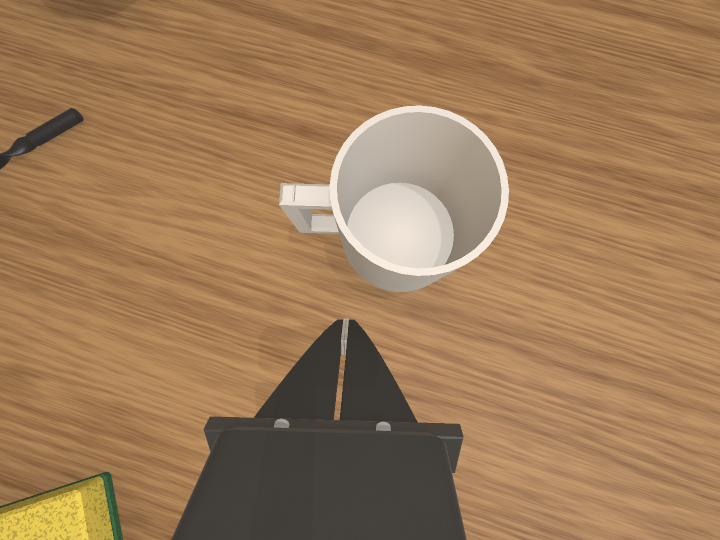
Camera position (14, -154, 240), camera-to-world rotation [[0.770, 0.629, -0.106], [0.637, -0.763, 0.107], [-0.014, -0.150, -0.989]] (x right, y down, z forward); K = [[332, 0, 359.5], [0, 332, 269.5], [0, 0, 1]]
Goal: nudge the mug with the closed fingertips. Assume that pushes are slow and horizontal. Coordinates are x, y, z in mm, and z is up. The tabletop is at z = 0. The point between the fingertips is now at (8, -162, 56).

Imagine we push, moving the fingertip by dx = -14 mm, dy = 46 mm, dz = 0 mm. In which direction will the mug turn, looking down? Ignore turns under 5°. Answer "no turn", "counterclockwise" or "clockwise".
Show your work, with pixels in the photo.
The push goes from (346, 324) to (379, 246).
In the photo, it goes mostly up.
The center of mass is at (396, 219). Projected to the push's height, it's at (399, 209).
The push's line passes through the center of mass.
Pushing up, through the center of mass, slides it with almost no turn.
Answer: no turn

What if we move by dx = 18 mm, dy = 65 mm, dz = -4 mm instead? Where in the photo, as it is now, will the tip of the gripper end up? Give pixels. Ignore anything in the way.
(443, 256)

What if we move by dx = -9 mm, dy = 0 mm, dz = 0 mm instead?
(334, 314)
